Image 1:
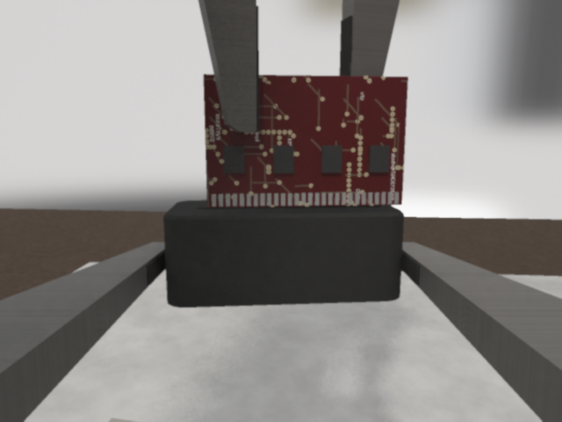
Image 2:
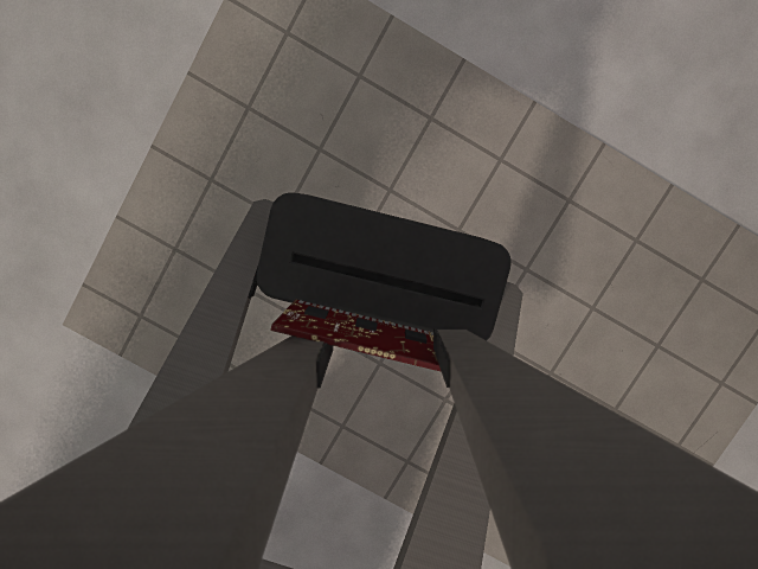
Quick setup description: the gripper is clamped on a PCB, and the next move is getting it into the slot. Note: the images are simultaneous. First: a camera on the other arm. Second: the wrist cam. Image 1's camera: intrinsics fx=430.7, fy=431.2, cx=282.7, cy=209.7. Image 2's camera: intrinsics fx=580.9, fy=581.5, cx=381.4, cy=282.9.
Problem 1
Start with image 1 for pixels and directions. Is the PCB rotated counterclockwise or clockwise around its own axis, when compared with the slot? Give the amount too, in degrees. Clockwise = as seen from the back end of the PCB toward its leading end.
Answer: 0.0°

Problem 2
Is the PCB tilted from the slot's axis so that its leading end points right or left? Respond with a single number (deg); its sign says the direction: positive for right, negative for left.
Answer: 0.1

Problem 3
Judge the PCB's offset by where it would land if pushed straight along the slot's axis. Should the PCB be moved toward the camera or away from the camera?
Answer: away from the camera

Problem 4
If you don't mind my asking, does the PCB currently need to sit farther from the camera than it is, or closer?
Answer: farther

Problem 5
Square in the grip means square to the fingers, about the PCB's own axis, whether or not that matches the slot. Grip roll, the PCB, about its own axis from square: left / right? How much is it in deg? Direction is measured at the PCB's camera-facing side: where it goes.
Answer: 14.1° left

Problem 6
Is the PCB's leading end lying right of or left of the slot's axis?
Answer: Right

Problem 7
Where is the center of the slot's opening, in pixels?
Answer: (290, 207)

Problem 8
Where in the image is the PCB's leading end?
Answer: (306, 206)

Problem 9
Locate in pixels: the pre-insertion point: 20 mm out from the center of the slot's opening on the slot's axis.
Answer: (290, 145)

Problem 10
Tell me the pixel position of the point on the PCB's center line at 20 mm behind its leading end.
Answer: (306, 137)

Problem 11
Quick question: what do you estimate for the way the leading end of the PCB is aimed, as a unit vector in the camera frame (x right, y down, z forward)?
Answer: [0.00, 0.99, 0.17]

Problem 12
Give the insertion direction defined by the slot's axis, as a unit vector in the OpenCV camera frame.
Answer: [0.00, 0.99, 0.17]

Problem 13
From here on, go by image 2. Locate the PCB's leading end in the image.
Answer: (389, 324)

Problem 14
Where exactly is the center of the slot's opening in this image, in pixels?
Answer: (387, 280)

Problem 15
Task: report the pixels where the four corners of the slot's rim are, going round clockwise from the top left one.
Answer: (293, 253), (483, 299), (480, 307), (291, 261)

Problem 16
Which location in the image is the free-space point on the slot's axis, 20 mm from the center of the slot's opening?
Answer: (388, 290)

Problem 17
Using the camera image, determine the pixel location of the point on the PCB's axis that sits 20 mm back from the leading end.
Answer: (389, 339)

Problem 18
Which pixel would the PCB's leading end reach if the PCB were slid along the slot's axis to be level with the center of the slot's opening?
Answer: (389, 322)

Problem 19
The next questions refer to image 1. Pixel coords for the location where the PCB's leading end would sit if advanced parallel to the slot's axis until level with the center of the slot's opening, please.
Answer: (306, 214)
